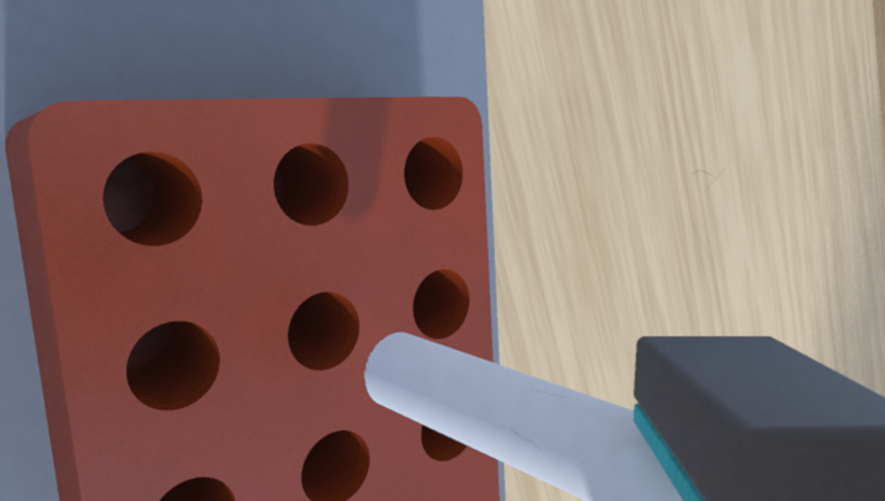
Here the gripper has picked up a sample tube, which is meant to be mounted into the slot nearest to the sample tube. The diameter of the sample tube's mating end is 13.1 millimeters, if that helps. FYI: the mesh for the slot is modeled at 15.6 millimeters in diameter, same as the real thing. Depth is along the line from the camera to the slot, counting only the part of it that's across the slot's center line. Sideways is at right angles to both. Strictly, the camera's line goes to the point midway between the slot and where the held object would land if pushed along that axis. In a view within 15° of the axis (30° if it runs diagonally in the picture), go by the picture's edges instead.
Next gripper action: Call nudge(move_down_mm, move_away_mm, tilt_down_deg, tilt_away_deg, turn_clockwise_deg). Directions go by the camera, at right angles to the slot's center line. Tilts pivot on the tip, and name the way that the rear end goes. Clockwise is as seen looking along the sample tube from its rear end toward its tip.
nudge(-1.5, -4.3, 1, -8, 0)

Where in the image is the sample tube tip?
(391, 367)

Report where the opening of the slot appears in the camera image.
(324, 331)

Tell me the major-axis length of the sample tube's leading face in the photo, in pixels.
68

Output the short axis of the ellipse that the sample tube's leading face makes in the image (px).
48

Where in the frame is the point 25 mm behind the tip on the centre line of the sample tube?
(497, 410)

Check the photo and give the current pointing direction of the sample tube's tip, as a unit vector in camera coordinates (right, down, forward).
[-0.69, -0.14, 0.71]

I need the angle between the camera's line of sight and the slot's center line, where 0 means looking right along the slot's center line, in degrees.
30

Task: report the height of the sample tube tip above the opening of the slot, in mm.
19.1

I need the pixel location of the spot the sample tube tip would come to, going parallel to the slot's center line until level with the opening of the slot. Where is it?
(339, 345)

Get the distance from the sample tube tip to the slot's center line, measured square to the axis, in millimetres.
4.6
